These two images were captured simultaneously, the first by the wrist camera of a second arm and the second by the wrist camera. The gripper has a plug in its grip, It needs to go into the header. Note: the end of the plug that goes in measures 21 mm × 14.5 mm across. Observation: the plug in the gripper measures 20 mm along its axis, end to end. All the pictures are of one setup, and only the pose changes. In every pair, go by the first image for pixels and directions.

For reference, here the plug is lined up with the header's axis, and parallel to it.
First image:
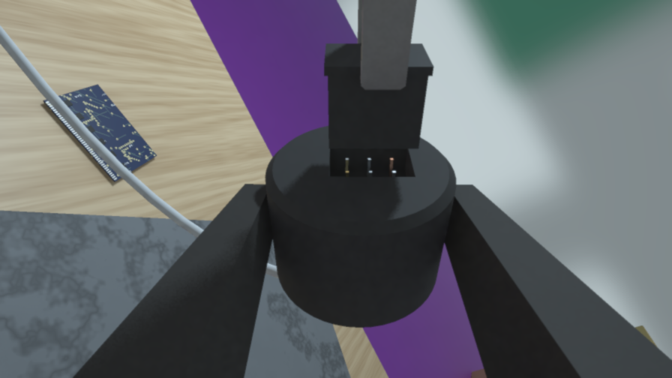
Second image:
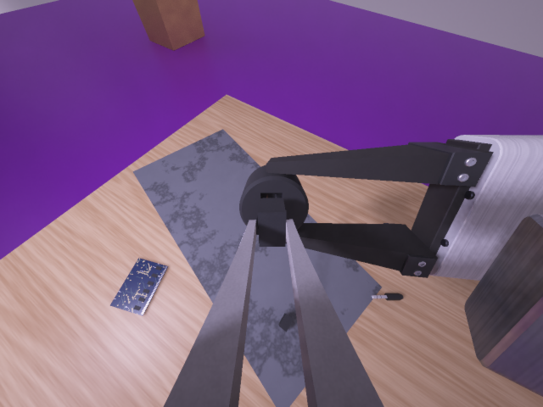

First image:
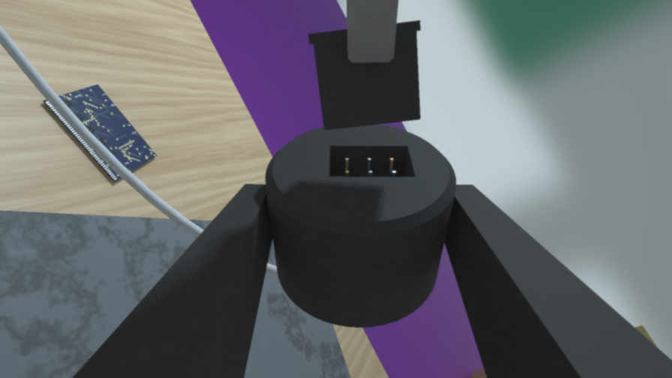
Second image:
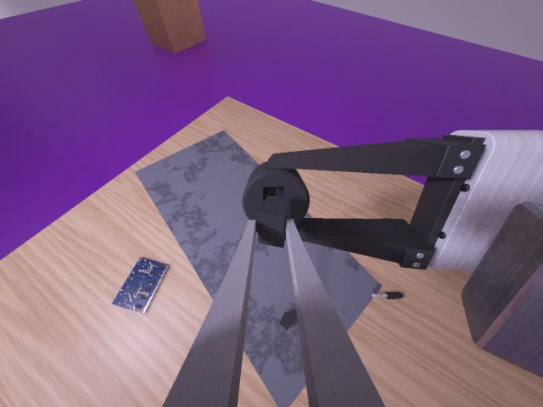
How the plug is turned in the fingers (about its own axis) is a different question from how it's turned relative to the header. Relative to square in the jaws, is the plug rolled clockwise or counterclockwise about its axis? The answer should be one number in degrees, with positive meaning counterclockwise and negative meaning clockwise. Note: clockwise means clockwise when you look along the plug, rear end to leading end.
1.0
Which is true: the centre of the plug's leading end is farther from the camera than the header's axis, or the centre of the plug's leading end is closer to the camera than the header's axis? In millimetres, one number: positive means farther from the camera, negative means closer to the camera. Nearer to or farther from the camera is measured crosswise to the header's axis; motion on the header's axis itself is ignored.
-3.3
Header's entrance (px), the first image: (370, 160)
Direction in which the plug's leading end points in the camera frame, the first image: [0.11, 0.93, 0.34]

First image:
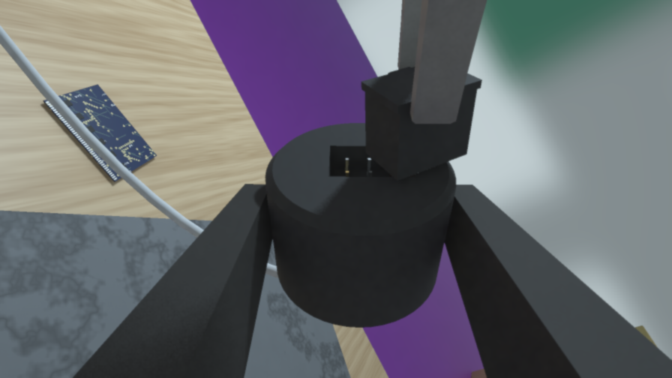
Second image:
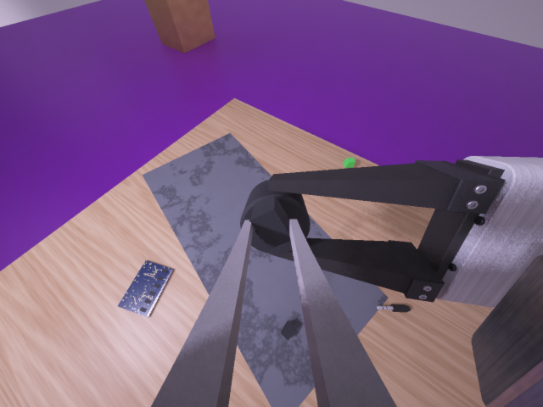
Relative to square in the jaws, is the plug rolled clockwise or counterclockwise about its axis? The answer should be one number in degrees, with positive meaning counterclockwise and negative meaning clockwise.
28.0
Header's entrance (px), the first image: (370, 160)
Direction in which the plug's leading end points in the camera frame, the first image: [0.06, 0.79, 0.61]

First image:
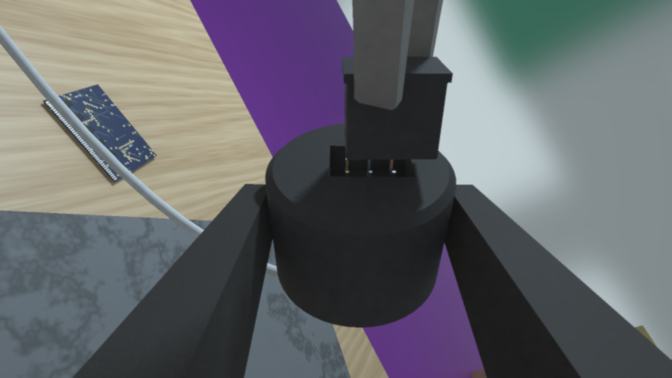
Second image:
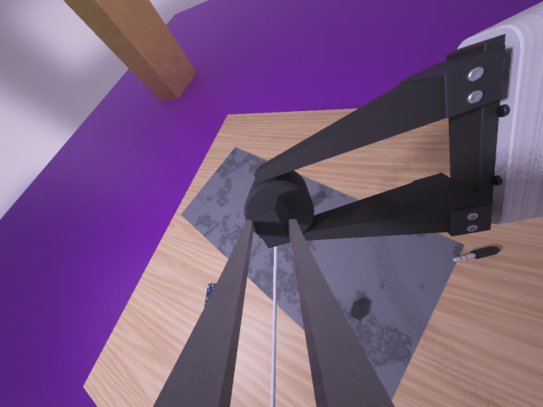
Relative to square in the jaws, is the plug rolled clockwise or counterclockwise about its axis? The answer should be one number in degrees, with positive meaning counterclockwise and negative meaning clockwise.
26.6
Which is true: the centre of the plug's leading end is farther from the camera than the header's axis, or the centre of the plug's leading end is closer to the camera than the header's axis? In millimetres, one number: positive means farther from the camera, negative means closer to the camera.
-2.2
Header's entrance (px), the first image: (370, 160)
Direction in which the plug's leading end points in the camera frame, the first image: [0.00, 0.86, 0.51]
